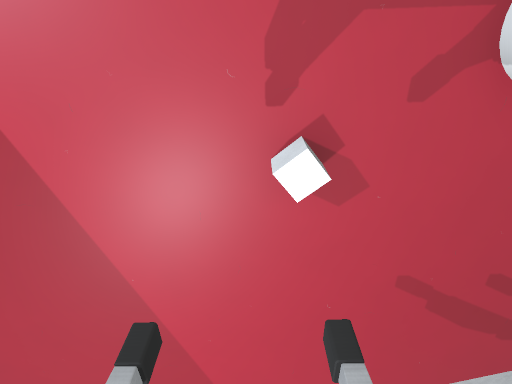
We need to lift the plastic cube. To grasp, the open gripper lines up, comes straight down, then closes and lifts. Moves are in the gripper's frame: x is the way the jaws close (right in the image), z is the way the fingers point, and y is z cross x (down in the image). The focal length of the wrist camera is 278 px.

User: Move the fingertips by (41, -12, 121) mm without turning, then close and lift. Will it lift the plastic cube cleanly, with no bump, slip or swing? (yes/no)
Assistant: no
